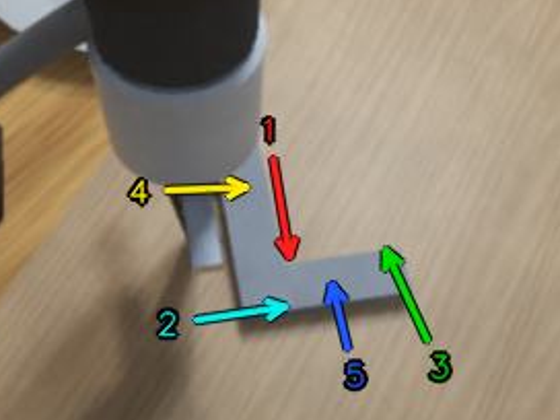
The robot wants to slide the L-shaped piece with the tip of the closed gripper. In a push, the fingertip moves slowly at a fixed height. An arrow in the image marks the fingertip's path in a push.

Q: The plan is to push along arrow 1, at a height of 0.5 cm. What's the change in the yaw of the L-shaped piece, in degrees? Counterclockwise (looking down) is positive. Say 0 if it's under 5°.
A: 0
